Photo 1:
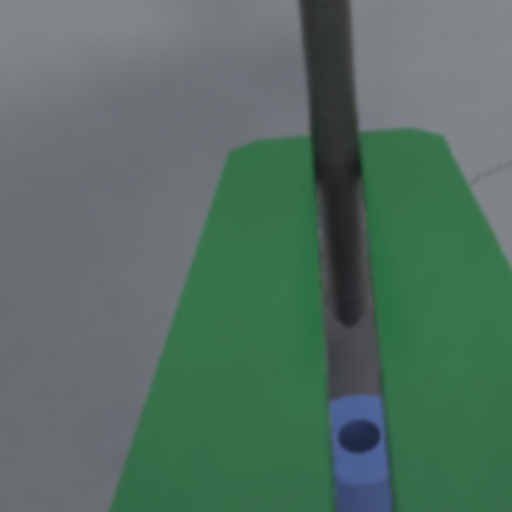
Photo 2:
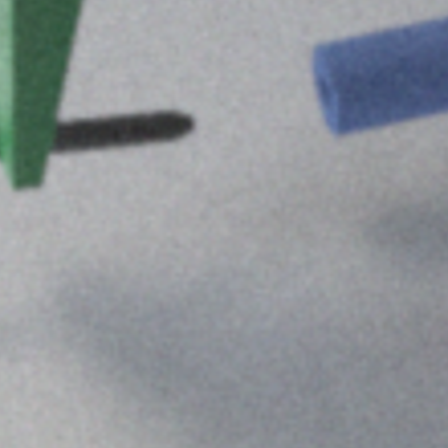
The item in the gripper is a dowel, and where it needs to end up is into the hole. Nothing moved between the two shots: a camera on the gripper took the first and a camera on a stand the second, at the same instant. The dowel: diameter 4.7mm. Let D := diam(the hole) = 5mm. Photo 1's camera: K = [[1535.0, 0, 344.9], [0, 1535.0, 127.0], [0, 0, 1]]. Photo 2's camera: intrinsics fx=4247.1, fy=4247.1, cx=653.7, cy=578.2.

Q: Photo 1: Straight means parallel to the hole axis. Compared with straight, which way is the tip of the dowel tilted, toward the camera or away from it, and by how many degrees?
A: Away from the camera, 7.4°

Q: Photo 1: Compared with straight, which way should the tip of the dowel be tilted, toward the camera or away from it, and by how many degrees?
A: Toward the camera, 7.4°

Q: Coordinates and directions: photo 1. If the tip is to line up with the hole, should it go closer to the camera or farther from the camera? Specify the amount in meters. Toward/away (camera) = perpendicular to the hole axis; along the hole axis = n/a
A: Closer, 0.0007 m
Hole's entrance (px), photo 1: (359, 436)
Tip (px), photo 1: (349, 319)
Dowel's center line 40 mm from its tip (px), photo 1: (329, 57)
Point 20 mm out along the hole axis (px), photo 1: (349, 318)
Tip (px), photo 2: (192, 123)
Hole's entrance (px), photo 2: (324, 91)
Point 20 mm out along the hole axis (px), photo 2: (186, 121)
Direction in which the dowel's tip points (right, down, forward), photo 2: [0.93, -0.14, 0.33]
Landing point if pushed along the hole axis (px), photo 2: (325, 95)
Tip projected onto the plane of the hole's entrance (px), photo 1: (358, 431)
